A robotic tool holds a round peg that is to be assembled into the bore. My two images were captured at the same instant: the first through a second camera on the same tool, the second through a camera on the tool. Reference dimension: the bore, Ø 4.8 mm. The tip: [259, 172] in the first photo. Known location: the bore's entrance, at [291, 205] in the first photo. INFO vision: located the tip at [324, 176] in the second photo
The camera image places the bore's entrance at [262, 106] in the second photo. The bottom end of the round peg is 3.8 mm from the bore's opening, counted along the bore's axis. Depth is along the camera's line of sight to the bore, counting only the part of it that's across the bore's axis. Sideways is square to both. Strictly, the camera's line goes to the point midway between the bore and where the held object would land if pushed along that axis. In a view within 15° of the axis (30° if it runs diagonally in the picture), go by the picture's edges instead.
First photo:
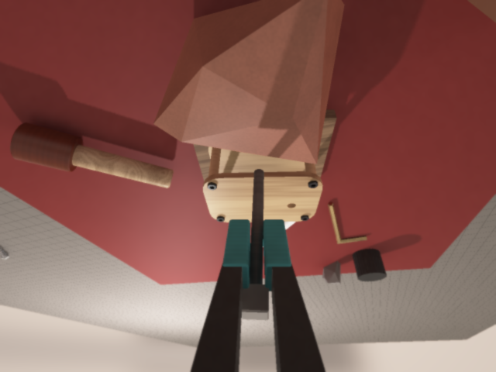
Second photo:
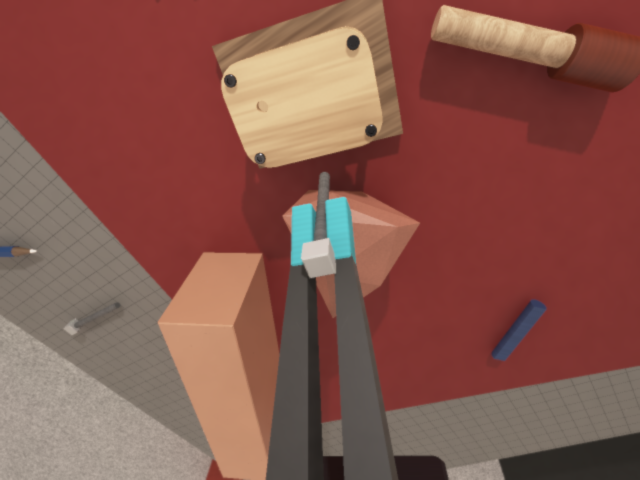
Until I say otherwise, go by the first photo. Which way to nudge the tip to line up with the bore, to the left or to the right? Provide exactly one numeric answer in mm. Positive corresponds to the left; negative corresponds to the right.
-14.7
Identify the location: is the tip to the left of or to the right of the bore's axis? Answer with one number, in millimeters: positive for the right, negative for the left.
-14.7
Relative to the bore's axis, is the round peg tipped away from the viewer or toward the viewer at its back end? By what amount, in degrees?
toward, 5°
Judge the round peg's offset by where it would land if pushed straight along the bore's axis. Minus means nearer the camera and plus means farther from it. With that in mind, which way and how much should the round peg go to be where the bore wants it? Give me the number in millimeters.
+34.8 mm
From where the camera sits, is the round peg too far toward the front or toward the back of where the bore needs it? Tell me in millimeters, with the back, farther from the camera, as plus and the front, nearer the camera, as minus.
-34.8 mm
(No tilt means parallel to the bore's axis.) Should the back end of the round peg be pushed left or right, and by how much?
Right, 2°
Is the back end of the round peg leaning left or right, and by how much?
Left, 2°
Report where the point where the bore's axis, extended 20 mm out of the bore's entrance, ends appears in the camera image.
[295, 239]
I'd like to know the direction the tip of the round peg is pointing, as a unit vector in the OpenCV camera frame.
[0.05, -0.75, 0.67]
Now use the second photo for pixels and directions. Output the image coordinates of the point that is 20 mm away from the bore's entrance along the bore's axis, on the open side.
[249, 119]
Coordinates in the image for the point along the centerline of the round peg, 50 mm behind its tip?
[319, 249]
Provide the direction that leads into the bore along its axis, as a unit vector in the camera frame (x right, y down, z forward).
[0.09, -0.54, 0.84]
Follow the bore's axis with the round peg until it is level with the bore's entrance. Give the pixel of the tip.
[325, 173]
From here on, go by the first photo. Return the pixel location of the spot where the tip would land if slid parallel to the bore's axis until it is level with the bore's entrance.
[258, 166]
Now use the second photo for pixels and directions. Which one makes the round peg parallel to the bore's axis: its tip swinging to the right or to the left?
right
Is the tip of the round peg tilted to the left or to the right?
The tip is tilted to the left.
